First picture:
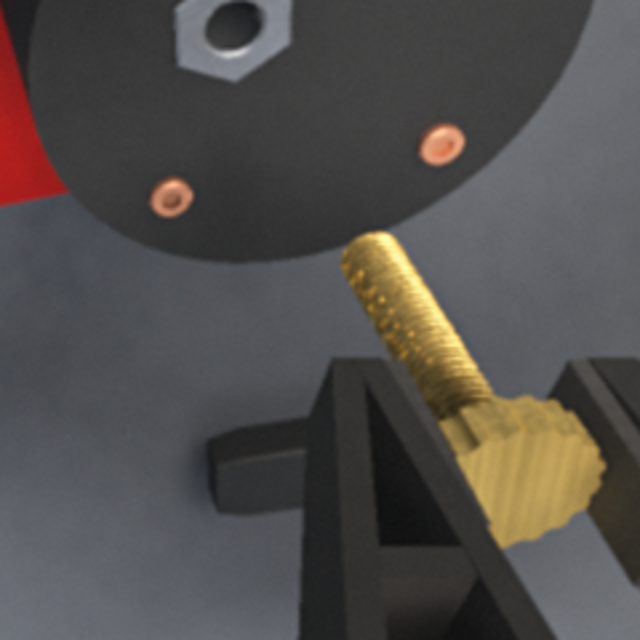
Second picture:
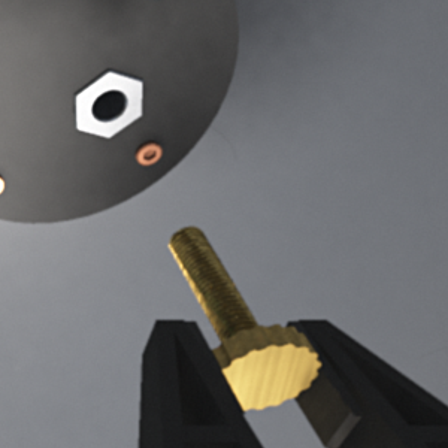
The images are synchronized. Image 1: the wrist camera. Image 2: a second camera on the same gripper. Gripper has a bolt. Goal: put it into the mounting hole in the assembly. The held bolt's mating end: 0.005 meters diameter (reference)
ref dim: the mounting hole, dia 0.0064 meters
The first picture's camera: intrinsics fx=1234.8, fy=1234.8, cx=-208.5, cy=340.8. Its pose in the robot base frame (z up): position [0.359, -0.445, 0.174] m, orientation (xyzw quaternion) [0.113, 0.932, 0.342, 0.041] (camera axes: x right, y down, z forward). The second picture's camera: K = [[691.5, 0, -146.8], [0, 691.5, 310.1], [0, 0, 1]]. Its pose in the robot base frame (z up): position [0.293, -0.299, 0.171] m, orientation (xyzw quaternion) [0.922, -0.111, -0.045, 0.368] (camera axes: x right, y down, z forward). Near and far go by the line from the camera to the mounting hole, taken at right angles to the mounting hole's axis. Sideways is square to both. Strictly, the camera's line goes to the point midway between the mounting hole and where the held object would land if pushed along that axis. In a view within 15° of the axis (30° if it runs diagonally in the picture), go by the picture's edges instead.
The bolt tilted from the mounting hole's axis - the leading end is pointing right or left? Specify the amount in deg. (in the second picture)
left, 0.1 deg
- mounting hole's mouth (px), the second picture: [109, 106]
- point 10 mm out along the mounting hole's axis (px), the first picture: [260, 70]
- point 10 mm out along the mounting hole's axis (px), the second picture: [124, 132]
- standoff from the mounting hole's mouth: 42.1 mm
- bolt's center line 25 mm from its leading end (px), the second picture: [256, 363]

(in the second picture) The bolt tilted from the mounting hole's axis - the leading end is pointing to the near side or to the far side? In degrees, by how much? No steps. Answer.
far side, 0.1 deg
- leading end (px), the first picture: [368, 254]
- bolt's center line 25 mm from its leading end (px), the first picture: [495, 467]
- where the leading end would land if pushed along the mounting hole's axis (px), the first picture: [234, 30]
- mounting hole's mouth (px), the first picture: [234, 27]

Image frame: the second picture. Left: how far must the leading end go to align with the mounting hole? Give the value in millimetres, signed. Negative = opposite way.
0.2
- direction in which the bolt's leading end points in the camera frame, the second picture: [0.00, -0.69, 0.73]
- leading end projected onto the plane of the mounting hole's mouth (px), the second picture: [109, 104]

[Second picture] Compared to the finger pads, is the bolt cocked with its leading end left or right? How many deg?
0.0 deg
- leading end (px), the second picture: [185, 238]
